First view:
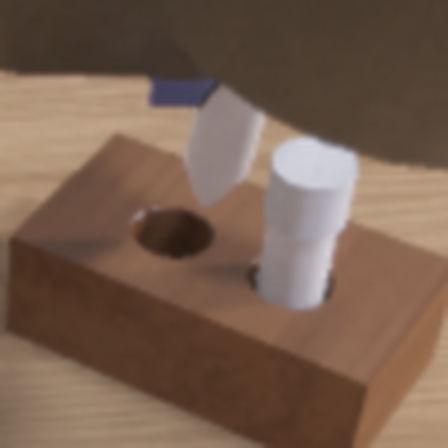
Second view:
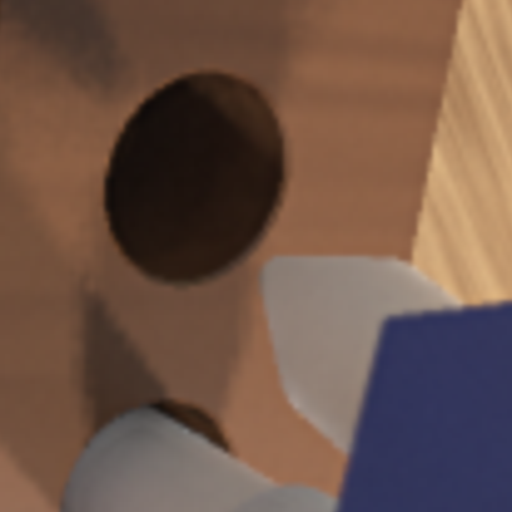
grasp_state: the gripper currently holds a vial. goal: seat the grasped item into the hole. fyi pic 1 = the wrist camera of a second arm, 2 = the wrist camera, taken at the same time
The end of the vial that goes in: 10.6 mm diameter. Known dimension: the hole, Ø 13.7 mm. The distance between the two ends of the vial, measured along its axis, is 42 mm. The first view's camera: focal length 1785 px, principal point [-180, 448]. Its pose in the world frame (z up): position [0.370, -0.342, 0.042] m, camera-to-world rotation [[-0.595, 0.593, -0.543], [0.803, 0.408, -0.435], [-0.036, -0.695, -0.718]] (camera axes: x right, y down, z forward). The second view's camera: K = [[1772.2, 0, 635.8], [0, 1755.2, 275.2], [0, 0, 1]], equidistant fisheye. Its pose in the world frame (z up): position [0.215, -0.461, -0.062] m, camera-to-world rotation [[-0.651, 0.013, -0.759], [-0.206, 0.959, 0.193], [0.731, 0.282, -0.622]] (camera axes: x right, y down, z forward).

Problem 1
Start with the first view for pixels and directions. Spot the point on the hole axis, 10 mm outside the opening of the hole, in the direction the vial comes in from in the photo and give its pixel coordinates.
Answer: [178, 184]

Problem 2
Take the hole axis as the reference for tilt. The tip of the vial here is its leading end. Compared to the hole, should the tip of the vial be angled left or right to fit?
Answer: Right.

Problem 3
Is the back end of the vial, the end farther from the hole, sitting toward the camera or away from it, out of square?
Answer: Toward the camera

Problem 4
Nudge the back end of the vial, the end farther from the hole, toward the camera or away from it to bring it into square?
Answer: Away from it

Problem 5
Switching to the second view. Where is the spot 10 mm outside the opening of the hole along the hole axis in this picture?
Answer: [294, 219]

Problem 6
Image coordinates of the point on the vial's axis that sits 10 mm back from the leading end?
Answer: [364, 345]

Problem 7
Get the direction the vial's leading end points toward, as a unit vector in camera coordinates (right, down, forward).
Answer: [-0.63, -0.41, 0.66]

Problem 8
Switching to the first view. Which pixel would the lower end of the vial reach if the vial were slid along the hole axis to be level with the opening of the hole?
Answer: [200, 234]

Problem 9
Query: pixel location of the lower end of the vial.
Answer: [205, 201]

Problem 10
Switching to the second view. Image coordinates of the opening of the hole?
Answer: [200, 178]

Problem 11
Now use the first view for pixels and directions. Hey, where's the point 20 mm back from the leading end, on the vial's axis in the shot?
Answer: [230, 113]

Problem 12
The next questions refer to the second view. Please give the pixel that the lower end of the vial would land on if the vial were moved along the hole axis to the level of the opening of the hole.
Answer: [214, 244]

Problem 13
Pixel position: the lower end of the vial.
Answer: [278, 274]

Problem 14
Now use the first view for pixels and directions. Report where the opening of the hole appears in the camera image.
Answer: [172, 231]

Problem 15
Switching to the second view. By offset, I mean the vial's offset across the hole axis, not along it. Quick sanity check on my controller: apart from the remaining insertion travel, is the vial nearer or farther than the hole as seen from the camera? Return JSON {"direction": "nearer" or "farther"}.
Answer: {"direction": "farther"}

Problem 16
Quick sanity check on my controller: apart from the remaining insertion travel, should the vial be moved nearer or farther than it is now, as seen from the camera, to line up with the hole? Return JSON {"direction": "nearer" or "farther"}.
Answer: {"direction": "nearer"}
